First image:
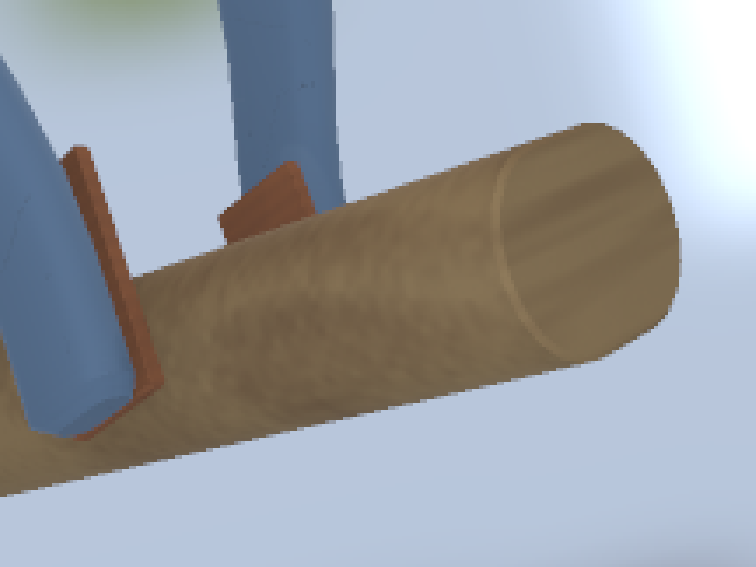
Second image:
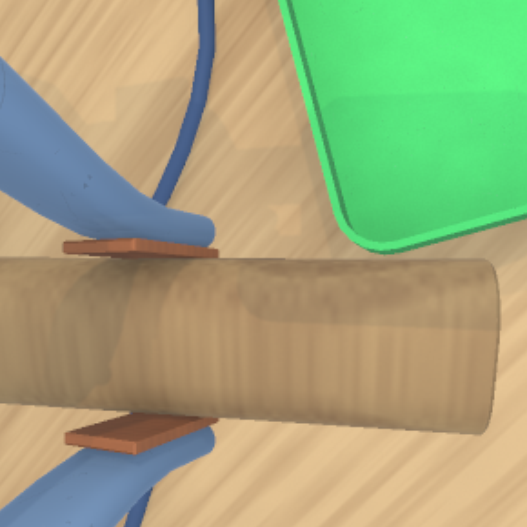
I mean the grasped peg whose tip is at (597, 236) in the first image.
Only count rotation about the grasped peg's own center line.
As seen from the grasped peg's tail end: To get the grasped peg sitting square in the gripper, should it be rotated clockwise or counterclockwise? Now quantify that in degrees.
Counterclockwise, 15°
